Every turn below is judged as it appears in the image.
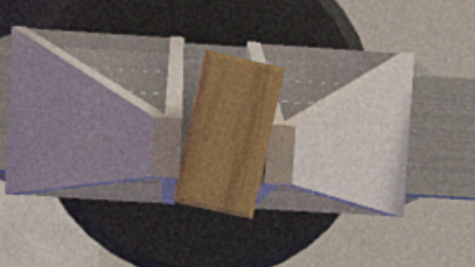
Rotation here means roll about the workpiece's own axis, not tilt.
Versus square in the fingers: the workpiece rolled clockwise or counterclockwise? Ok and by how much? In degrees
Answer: Clockwise, 9°
